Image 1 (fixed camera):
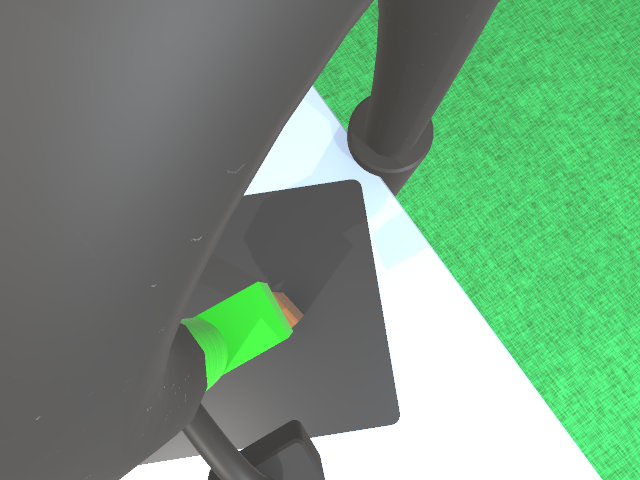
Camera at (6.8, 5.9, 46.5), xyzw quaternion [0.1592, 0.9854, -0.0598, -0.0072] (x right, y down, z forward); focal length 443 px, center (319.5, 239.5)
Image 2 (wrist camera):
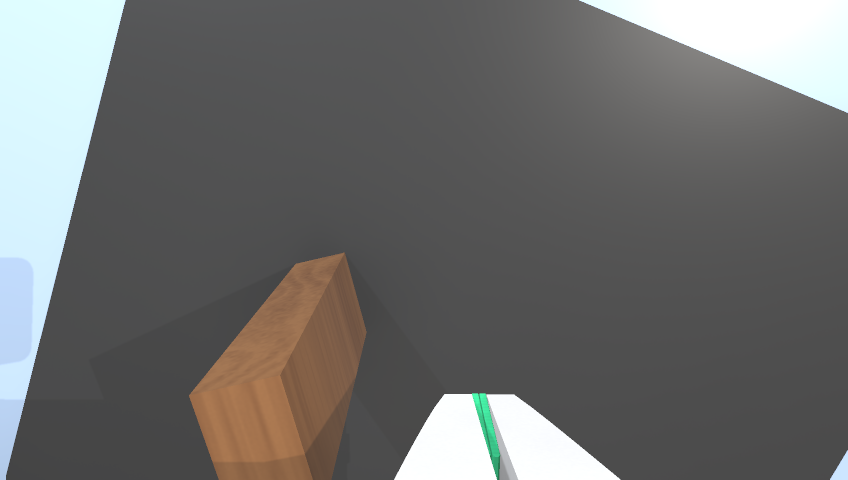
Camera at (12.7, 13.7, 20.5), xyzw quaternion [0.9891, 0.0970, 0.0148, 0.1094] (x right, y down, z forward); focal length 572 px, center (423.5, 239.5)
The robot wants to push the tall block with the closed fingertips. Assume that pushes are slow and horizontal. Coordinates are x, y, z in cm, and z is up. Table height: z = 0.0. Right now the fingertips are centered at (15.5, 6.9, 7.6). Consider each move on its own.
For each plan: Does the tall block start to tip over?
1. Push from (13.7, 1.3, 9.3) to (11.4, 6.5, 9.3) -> Yes.
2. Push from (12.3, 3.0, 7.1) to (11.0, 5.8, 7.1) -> Yes.
